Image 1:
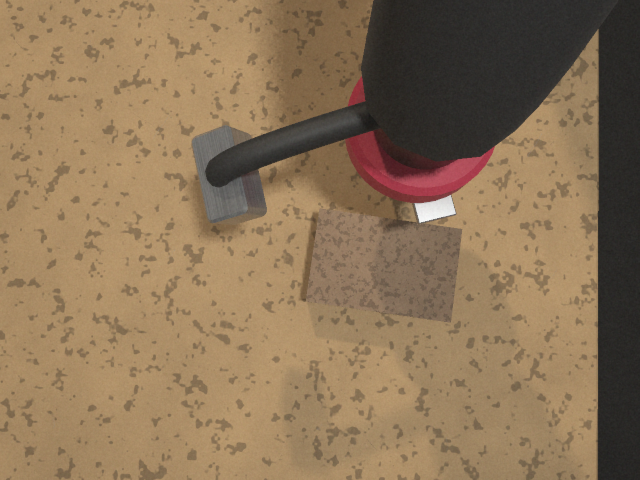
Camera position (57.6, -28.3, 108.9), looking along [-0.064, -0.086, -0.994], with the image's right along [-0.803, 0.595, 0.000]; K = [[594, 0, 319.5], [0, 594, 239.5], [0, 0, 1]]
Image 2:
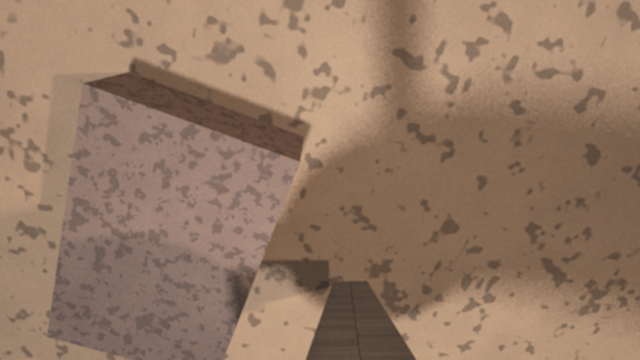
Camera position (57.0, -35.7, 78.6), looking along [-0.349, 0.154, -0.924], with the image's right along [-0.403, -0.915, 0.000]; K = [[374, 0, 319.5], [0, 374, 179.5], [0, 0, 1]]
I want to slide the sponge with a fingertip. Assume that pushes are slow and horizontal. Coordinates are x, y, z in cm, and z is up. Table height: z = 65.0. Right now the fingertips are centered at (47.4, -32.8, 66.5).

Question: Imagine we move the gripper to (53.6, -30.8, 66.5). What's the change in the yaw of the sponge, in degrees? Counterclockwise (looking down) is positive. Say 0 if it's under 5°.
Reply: 28

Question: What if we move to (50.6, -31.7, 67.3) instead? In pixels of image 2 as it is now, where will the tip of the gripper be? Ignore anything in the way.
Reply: (289, 253)

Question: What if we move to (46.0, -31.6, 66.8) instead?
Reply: (335, 333)

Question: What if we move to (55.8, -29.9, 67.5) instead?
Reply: (161, 144)
